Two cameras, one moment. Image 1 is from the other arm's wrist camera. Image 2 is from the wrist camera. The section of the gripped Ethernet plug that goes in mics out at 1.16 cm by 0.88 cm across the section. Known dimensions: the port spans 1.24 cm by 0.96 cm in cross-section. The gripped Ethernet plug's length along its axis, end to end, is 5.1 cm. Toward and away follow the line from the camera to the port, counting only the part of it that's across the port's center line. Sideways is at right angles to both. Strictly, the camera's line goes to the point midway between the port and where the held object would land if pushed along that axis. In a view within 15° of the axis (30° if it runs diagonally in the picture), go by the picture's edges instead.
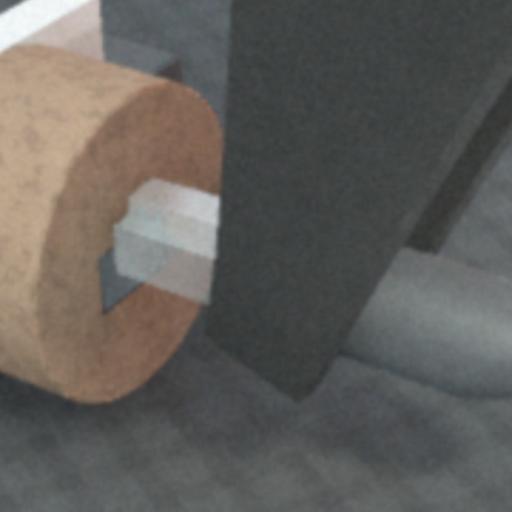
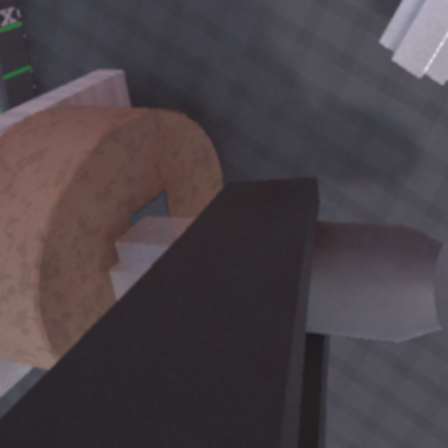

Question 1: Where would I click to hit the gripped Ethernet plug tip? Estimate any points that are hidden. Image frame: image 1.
(141, 226)
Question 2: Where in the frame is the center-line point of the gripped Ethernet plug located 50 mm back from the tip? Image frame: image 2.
(438, 284)
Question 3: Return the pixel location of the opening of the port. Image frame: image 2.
(154, 238)
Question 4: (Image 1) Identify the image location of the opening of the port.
(133, 261)
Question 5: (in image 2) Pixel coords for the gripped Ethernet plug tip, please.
(137, 261)
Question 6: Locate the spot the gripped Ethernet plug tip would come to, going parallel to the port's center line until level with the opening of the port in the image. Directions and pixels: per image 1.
(130, 222)
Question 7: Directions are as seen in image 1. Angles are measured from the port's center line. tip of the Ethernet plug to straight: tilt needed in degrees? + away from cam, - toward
+3°
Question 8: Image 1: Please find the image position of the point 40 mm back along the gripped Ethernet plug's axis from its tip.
(445, 326)
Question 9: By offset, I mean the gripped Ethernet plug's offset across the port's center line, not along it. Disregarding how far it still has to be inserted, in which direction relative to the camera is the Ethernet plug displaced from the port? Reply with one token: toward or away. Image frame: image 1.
toward
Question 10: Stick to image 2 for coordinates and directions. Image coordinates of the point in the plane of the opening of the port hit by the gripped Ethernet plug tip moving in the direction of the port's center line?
(129, 260)
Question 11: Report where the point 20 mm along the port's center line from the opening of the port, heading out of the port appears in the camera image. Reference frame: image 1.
(273, 310)
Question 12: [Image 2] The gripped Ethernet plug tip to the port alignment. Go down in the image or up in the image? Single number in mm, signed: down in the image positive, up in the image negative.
-4
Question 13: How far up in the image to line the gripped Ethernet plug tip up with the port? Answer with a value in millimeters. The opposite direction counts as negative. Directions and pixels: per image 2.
4
